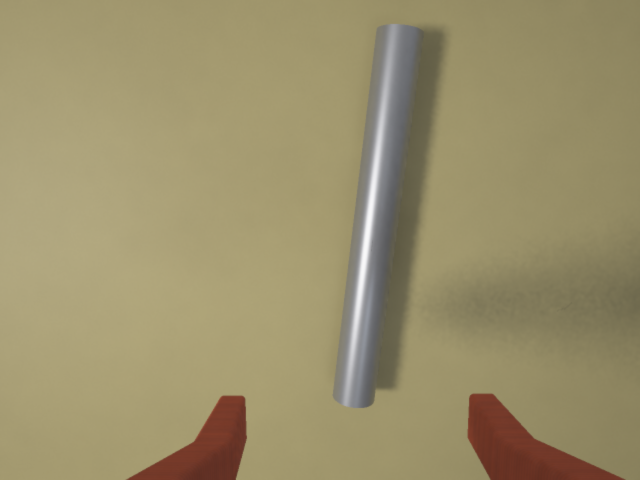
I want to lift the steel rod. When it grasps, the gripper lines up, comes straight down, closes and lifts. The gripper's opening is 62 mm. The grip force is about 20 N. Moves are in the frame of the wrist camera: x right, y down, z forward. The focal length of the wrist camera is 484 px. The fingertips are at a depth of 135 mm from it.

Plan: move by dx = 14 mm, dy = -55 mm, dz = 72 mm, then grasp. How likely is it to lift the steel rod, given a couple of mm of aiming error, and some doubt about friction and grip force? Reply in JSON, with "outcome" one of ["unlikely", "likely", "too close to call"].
{"outcome": "likely"}
